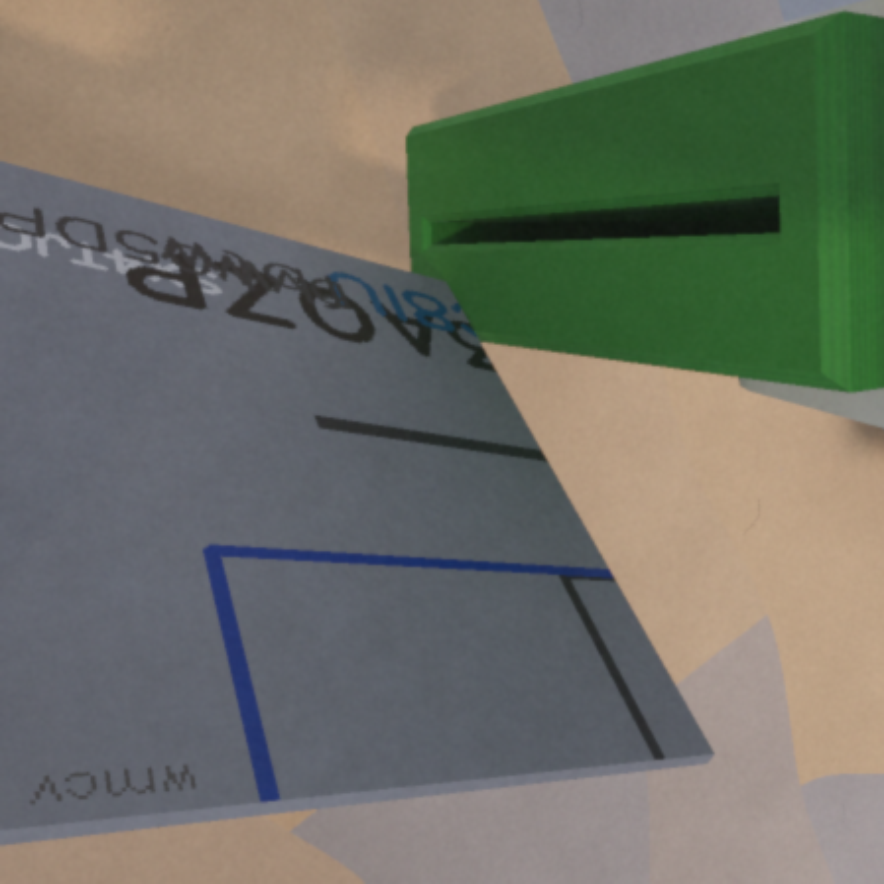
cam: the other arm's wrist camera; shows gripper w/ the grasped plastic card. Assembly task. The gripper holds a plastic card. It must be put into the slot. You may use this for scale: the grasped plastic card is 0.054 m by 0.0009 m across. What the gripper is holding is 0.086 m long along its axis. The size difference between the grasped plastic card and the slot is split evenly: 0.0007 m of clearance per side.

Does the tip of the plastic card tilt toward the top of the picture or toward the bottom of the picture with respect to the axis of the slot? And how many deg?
15° down

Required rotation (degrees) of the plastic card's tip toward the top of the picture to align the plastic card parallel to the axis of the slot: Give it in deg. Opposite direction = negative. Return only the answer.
15

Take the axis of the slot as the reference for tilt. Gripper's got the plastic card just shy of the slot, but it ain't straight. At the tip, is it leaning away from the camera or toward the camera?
Away

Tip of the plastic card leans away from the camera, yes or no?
Yes

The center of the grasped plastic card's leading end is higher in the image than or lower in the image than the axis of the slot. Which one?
lower

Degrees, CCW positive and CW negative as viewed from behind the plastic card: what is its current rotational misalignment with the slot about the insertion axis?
-33°

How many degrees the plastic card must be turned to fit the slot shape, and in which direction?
33° counterclockwise
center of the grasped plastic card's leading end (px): [551, 473]
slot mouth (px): [554, 226]
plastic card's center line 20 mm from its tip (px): [303, 438]
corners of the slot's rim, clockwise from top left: [424, 222], [771, 195], [772, 233], [425, 245]
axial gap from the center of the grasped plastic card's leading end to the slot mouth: 1.2 mm
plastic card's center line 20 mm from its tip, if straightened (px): [280, 518]
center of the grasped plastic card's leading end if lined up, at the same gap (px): [540, 226]
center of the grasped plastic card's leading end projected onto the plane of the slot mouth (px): [565, 470]
